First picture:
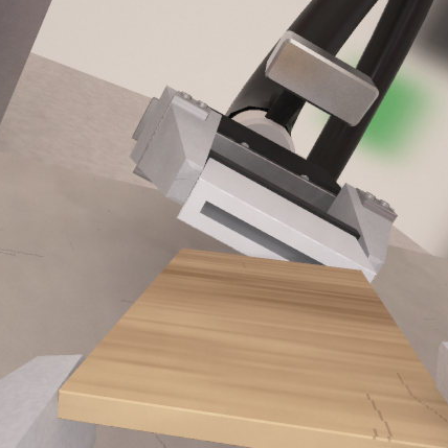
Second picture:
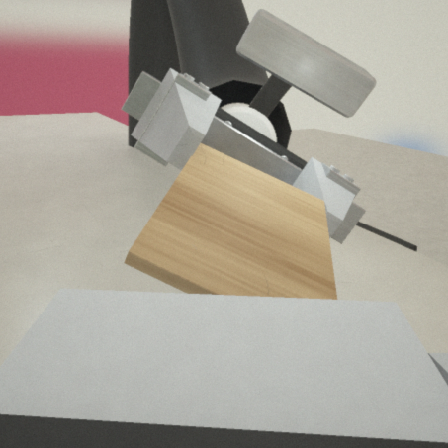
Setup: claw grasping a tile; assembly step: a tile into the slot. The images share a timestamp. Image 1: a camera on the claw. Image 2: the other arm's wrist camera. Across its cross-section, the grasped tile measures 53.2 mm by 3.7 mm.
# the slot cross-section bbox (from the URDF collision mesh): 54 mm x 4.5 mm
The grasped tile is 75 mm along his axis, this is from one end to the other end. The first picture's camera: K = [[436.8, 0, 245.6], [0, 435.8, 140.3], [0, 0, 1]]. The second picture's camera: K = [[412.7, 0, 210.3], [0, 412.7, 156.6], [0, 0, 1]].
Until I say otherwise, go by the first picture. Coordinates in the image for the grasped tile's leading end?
(269,264)
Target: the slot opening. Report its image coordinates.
(277,246)
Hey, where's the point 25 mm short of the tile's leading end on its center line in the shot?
(268,294)
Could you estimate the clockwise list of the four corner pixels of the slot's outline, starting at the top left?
(206,200), (353,280), (346,291), (199,212)
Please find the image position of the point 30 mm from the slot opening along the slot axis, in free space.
(282,295)
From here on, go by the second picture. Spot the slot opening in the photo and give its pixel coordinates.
(223,328)
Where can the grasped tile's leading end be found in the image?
(232,308)
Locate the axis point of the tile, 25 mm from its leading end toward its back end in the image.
(245,246)
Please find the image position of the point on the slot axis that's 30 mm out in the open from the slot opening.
(228,256)
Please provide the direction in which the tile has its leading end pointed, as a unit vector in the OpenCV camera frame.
[-0.19, 0.36, -0.91]
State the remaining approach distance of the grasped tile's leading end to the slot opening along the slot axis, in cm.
1.02 cm
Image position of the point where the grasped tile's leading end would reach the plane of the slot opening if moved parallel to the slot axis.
(231,339)
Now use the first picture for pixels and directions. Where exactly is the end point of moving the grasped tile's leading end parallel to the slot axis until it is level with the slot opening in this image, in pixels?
(268,250)
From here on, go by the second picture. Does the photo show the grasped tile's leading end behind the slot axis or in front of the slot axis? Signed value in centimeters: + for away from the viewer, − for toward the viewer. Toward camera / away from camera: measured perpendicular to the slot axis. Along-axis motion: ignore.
0.24
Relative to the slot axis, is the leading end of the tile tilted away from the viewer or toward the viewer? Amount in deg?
away, 7 degrees
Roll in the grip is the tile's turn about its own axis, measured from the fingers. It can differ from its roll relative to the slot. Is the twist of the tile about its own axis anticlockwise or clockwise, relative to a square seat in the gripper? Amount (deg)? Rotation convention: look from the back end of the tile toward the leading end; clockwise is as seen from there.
clockwise, 8 degrees
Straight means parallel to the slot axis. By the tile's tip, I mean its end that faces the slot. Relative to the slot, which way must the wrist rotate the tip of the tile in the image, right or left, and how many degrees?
Right, 7 degrees
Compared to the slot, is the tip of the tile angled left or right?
Left.
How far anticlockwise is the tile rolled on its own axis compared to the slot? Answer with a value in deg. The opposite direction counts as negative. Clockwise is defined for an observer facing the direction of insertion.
24
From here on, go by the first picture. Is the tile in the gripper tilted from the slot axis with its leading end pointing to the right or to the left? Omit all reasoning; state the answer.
right
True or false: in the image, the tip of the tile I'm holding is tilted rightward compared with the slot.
True
